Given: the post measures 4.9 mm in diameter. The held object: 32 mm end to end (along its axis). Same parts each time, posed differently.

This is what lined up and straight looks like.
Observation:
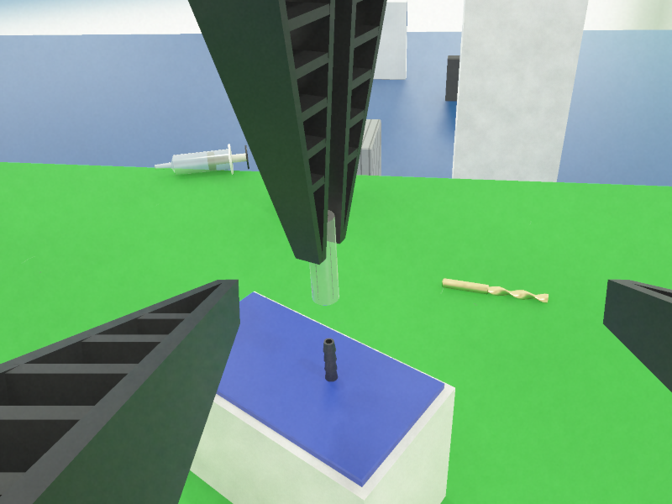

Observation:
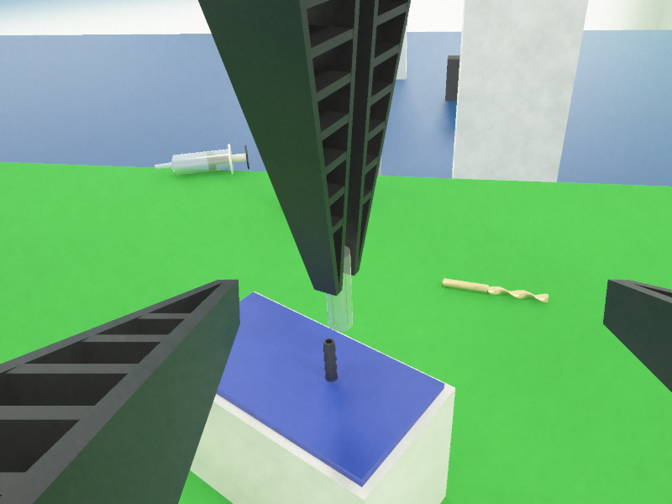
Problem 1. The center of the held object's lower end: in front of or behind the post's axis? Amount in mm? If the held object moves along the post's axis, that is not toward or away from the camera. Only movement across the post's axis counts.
Behind, 8 mm
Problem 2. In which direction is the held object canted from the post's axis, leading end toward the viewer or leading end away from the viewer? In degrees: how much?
0 deg
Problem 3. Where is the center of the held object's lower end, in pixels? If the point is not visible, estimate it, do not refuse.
x=340, y=324
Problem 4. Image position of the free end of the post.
x=328, y=341
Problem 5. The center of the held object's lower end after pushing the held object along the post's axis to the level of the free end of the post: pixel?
x=340, y=325

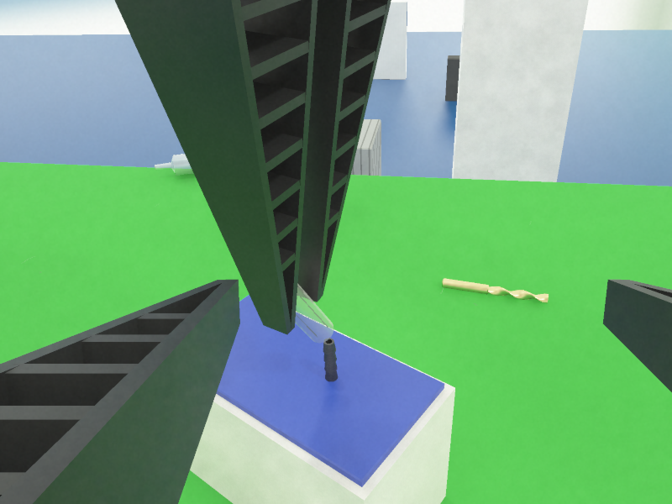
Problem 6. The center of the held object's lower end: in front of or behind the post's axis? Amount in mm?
In front, 4 mm
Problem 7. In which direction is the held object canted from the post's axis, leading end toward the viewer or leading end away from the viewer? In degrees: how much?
Away, 24 deg
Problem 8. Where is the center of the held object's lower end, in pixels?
x=321, y=330
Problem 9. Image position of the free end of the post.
x=328, y=341
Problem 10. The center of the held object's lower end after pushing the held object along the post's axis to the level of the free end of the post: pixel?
x=323, y=348

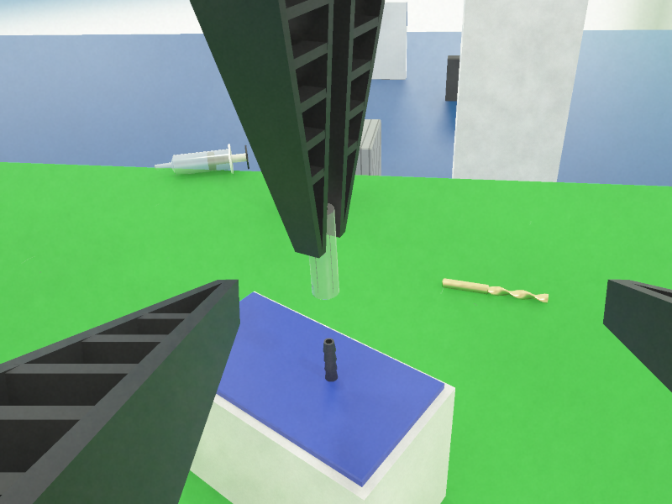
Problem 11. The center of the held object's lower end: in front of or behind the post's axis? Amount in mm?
0 mm
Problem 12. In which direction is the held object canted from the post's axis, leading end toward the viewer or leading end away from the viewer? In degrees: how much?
0 deg
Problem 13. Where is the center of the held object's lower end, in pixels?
x=325, y=291
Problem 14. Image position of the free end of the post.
x=328, y=341
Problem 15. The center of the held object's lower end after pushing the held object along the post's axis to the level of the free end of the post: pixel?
x=329, y=341
